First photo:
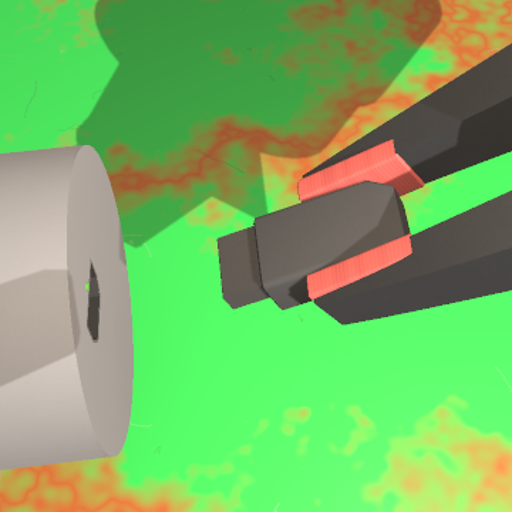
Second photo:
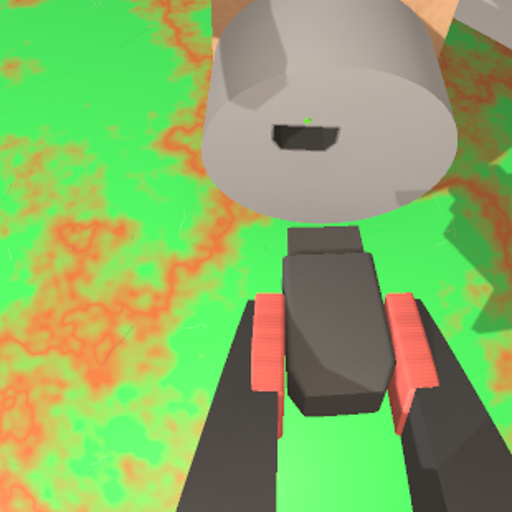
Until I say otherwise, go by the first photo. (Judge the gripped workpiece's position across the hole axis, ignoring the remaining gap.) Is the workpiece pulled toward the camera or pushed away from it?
pushed
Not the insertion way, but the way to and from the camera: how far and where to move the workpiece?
2.3 mm closer to the camera
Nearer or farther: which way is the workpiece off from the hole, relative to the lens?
Farther
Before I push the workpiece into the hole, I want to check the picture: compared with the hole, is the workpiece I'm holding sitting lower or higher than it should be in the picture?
higher
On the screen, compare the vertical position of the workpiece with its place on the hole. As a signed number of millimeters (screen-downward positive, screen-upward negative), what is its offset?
-3.2 mm
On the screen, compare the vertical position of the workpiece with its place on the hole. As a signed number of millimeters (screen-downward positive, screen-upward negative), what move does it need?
+3.2 mm
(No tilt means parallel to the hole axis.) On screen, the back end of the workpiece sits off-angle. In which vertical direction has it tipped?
Up
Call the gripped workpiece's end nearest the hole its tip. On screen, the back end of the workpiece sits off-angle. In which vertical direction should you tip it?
Down
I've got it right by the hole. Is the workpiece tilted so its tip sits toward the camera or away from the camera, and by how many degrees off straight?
Tip away from the camera, 13.7°
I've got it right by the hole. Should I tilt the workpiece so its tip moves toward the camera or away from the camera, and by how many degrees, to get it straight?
Tip toward the camera, 13.7°
